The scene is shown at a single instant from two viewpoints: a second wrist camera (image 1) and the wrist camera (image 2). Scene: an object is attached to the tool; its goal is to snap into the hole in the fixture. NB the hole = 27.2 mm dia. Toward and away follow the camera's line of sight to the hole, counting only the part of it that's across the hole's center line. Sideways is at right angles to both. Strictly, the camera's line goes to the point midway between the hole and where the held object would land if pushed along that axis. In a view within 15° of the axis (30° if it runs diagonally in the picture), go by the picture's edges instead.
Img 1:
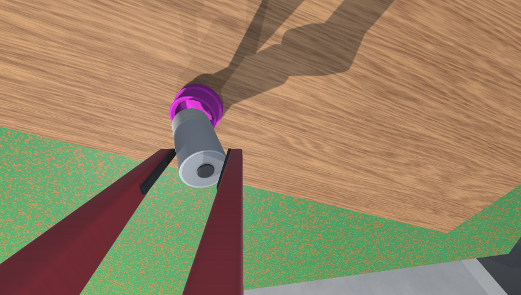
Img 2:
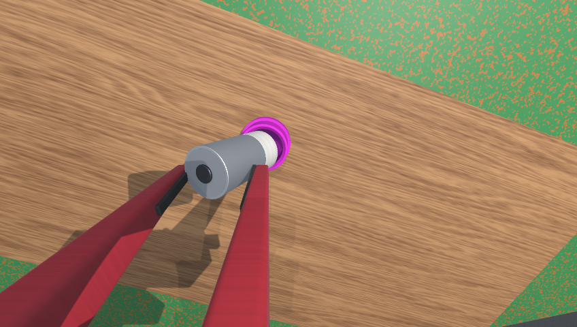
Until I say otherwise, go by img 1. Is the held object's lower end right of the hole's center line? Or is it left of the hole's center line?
right

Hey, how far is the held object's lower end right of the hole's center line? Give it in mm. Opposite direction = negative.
2
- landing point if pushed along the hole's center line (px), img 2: (261, 147)
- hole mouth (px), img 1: (192, 118)
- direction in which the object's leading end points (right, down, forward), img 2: [0.40, -0.26, 0.88]
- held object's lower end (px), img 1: (191, 124)
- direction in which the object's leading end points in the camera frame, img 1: [-0.40, -0.56, 0.73]
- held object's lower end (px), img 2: (260, 150)
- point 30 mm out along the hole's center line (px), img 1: (179, 140)
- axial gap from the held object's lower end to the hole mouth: 8 mm
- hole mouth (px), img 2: (263, 148)
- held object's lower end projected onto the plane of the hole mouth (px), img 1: (194, 119)
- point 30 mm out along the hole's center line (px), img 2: (257, 163)

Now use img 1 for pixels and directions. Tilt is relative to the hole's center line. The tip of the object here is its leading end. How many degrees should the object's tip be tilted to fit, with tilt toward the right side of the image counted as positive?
20°

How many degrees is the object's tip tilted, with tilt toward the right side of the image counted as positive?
-20°
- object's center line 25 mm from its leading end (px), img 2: (237, 159)

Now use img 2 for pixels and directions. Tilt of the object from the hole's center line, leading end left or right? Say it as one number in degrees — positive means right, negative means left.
23
